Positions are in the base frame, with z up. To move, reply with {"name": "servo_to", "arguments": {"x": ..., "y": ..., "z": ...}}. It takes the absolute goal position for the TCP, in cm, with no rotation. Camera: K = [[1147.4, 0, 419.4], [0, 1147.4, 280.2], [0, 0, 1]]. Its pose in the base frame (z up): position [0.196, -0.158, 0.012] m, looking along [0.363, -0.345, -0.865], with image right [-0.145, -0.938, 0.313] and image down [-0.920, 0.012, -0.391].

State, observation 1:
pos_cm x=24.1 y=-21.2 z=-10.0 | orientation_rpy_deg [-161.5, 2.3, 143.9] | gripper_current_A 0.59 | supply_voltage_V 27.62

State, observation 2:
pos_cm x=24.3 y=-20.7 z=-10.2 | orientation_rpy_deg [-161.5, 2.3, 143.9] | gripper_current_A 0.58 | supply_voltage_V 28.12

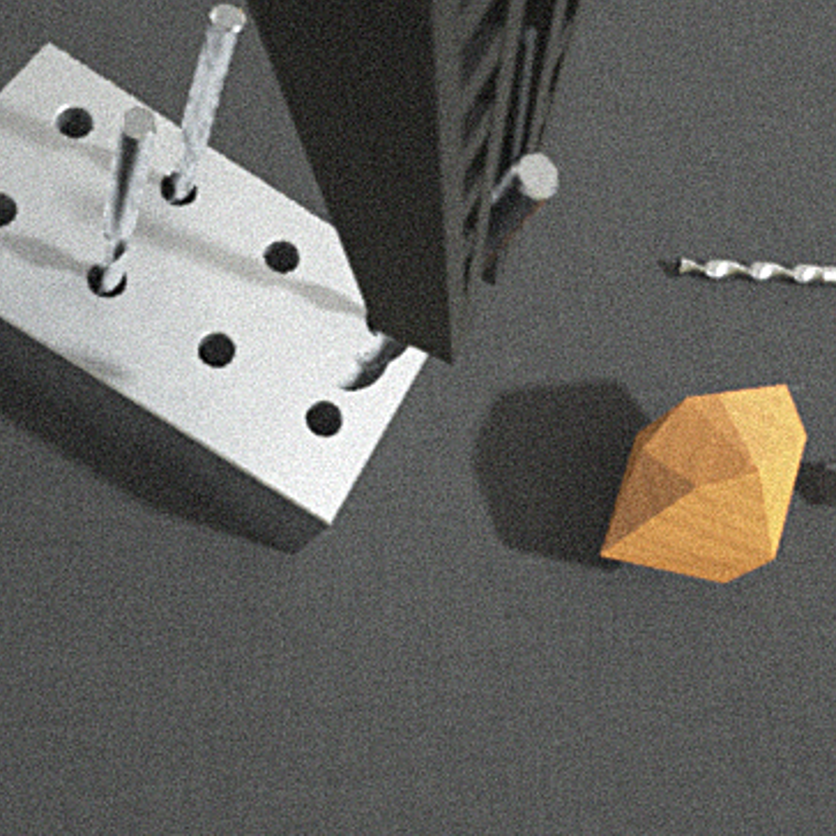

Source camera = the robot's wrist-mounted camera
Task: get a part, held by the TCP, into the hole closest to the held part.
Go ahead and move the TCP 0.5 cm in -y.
{"name": "servo_to", "arguments": {"x": 24.3, "y": -21.2, "z": -10.2}}

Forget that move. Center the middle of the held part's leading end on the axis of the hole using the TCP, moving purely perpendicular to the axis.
{"name": "servo_to", "arguments": {"x": 24.7, "y": -21.1, "z": -10.2}}
